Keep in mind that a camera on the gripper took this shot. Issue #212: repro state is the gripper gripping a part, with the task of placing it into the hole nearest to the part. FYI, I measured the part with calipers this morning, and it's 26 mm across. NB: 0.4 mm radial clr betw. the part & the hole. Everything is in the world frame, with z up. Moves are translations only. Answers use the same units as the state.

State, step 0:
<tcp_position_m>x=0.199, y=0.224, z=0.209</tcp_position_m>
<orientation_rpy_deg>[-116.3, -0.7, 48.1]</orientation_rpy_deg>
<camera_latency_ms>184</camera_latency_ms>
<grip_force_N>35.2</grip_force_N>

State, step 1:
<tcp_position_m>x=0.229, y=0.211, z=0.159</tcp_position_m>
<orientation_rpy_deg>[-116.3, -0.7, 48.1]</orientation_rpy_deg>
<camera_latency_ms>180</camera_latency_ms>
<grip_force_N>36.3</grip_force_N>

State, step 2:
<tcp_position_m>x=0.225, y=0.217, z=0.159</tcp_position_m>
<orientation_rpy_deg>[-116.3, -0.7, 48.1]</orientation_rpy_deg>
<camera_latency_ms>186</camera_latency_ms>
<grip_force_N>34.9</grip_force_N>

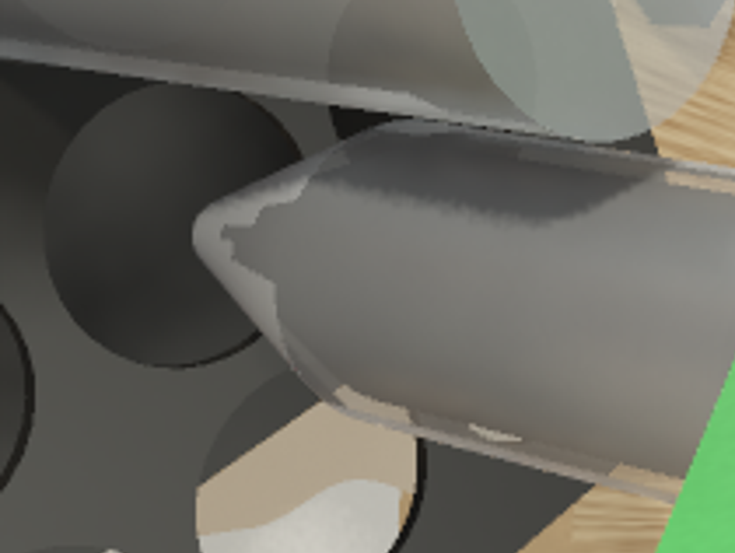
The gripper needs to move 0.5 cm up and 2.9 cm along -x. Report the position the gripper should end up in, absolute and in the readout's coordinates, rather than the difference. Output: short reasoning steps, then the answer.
Now at x=0.225, y=0.217, z=0.159
Move by x=-0.029, y=0.000, z=0.005
x: 0.225 - 0.029 = 0.196
y: 0.217 + 0.000 = 0.217
z: 0.159 + 0.005 = 0.164
Final answer: x=0.196, y=0.217, z=0.164
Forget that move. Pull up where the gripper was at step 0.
x=0.199, y=0.224, z=0.209
